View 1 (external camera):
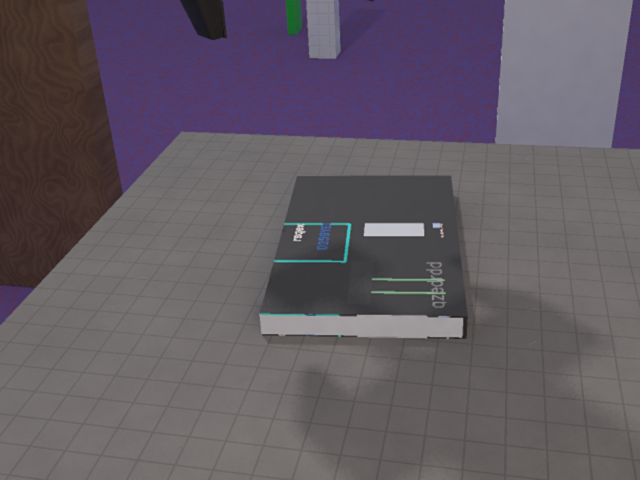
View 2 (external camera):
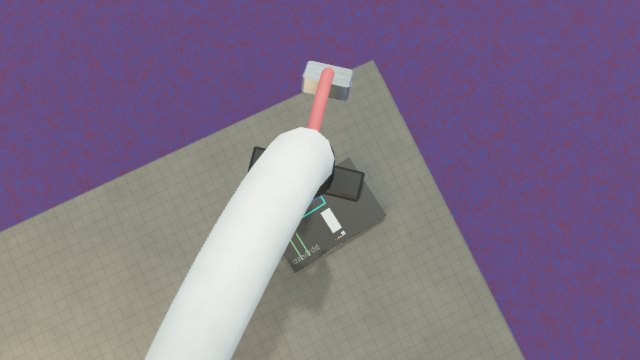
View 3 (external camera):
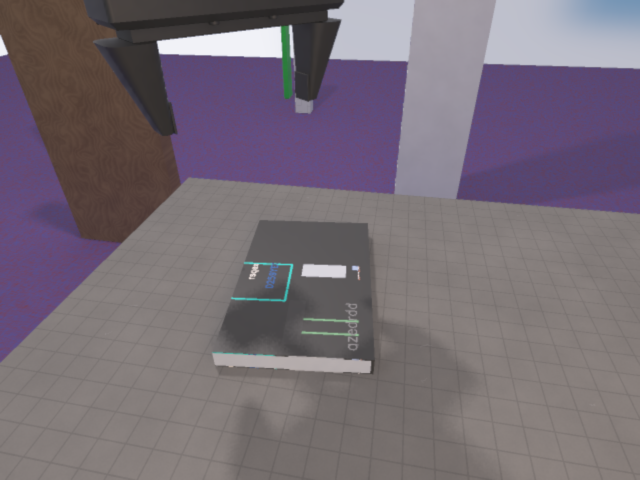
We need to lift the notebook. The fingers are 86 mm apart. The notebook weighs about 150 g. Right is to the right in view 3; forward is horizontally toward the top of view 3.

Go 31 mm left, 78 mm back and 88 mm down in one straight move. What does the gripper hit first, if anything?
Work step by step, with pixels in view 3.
Path of the gripper's tip: (243, 113) to (183, 318)
Height above the table: 133 mm to 46 mm
Nothing is in the way.
Answer: Nothing
